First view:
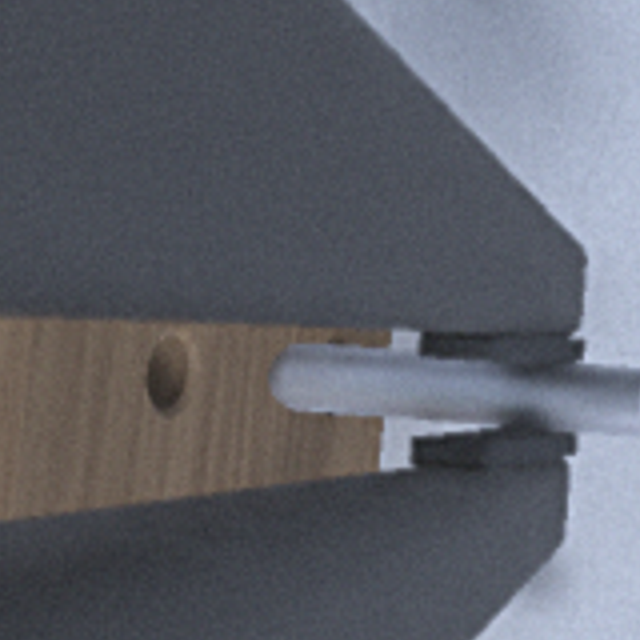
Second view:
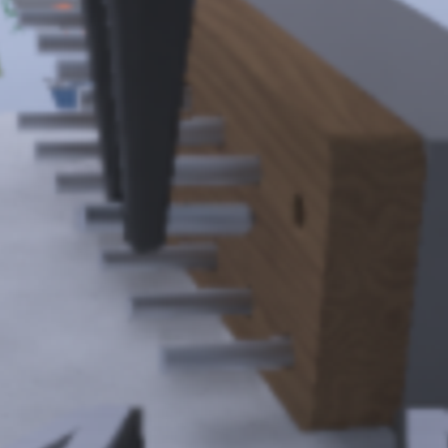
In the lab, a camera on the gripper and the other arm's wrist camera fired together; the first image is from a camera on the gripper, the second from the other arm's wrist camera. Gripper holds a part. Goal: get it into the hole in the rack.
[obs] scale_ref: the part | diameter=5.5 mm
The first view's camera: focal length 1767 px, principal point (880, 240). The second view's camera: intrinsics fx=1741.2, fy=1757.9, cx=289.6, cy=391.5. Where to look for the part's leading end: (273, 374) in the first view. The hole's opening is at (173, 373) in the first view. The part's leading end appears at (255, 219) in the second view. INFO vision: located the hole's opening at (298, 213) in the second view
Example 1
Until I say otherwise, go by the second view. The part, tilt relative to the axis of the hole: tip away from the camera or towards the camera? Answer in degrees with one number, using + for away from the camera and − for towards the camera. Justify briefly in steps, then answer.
If it were straight, the part would be seen about 73° from end-on
It's seen about 73° from end-on
Its tail end leans 73 - 73 = 0°
Final answer: 0

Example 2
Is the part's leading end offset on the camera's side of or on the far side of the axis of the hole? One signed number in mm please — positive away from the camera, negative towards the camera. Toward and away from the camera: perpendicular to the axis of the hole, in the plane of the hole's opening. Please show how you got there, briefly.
The second view: tip at (255, 219), hole at (298, 213)
The first view: tip at (273, 374), hole at (173, 373)
Let g be the gap along the axis, d the offset away from the second view's camera, and s the offset downward in the second view
s ≈ 0.8 mm
In the second view it looks 8.0 mm out along the axis: 0.95 g + 0.31 d = 8.0
In the first view it looks -0.5 mm across the axis (down is positive): 0.94 d - 0.35 s = -0.5
Solving: g = 8.5 mm, d = -0.2 mm
Final answer: -0.2
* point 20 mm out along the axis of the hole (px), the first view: (401, 390)
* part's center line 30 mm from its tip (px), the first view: (620, 401)
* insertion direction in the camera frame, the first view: [-0.98, -0.06, 0.17]
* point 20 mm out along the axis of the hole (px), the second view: (194, 217)
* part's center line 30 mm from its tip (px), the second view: (96, 217)
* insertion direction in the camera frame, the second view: [0.95, -0.06, 0.30]
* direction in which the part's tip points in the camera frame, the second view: [0.95, -0.02, 0.31]
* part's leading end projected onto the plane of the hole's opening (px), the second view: (298, 218)
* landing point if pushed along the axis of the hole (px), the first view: (178, 366)
